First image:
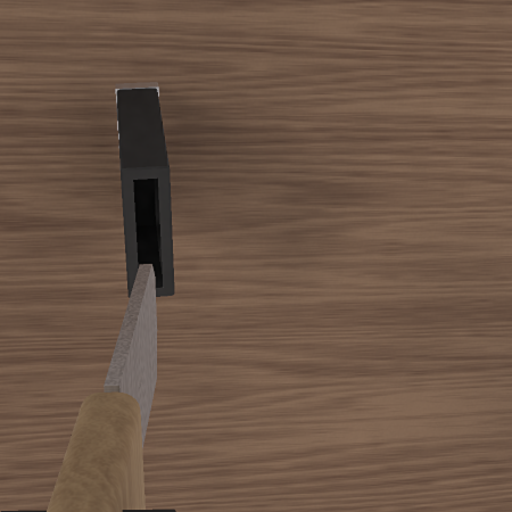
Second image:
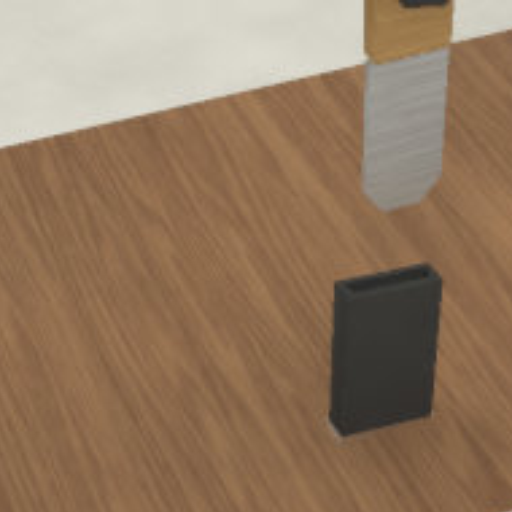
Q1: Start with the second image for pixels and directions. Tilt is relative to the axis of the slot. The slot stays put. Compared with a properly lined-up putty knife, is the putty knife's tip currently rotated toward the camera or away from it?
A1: The tip is rotated 10° away from the camera.

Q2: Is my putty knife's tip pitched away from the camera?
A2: Yes.

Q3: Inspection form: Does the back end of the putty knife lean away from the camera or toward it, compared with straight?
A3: The back end leans 10° toward the camera.

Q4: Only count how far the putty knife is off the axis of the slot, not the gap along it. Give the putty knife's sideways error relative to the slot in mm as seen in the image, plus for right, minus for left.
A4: +2.1 mm

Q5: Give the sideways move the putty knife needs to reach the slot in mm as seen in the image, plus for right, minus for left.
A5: -2.1 mm

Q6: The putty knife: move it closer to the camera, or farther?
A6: Closer

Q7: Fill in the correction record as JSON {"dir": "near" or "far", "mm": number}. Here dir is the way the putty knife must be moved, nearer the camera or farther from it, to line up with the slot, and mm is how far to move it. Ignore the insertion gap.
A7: {"dir": "near", "mm": 0.8}
